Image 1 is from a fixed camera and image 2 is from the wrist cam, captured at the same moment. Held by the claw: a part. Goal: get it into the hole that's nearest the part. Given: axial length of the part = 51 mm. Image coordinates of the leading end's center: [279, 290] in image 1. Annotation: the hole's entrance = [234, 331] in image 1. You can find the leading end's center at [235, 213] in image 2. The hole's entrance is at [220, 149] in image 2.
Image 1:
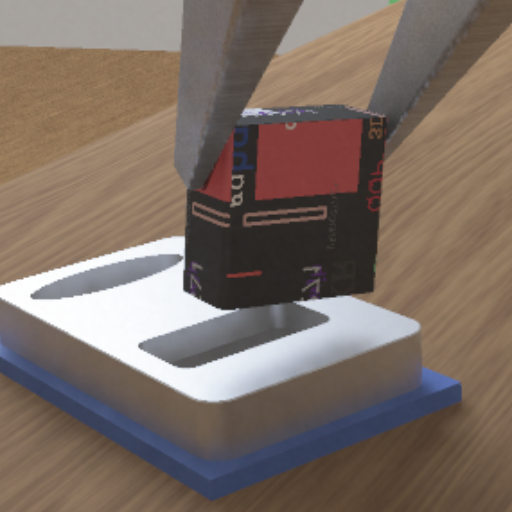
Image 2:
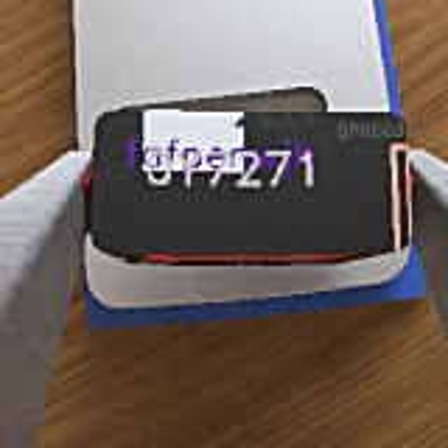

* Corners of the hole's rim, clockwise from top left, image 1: [130, 344], [279, 296], [336, 319], [184, 371]
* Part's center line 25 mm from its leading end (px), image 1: [283, 206]
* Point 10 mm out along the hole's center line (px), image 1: [232, 300]
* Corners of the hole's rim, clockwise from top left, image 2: [108, 108], [324, 84], [338, 190], [115, 213]
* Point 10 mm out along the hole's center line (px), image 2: [216, 142]
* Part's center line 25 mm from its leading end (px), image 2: [242, 201]
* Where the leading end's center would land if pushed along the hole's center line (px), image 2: [240, 219]
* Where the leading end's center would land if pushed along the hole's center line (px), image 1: [281, 345]
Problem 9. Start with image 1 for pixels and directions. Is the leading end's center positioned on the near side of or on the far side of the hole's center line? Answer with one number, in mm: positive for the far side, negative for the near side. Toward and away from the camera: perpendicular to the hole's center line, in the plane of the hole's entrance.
-13
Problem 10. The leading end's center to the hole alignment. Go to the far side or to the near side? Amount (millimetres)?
13 mm to the far side
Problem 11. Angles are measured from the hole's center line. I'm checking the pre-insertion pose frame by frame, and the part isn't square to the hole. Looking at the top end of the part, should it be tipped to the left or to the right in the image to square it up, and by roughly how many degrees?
To the left, about 6°
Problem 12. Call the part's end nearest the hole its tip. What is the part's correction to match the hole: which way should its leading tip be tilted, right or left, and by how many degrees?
Right, 6 degrees
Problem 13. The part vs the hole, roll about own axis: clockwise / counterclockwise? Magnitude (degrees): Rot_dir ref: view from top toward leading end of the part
5° clockwise
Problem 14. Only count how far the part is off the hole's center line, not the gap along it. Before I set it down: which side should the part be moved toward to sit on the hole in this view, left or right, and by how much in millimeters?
Left, 14 millimeters
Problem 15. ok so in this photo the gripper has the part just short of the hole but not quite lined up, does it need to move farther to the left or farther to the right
farther to the left
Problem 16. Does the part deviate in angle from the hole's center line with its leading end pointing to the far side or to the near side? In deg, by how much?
5° to the near side
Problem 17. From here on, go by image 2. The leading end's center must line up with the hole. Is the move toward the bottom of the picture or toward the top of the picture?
Up
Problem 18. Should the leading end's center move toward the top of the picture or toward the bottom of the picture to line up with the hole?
Up
